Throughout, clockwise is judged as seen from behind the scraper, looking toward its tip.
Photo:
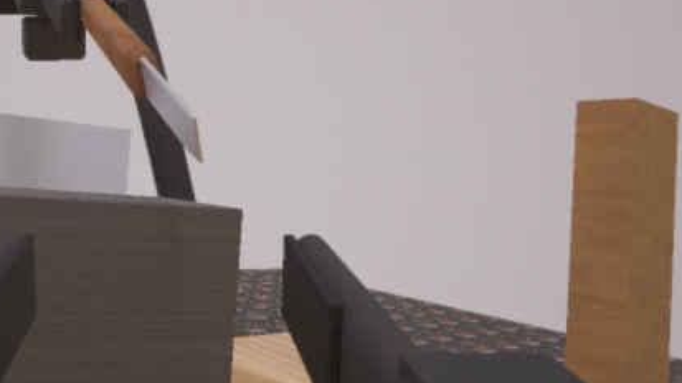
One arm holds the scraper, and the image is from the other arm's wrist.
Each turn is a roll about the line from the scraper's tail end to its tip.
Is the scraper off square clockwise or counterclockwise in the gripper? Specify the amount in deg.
15 degrees clockwise
